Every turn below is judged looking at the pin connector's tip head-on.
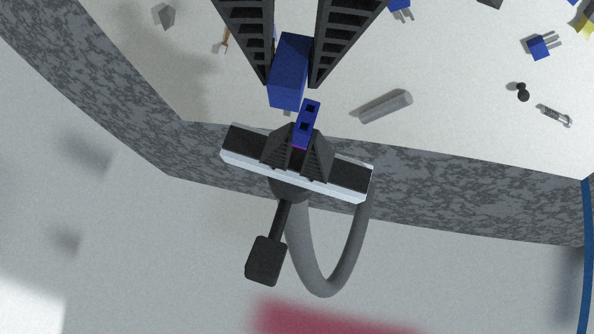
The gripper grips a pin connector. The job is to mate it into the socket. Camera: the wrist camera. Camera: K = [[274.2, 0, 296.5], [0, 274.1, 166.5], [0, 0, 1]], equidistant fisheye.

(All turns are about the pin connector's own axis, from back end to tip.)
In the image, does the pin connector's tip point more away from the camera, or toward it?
Away
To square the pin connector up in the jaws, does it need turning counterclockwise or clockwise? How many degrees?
Clockwise, 10°
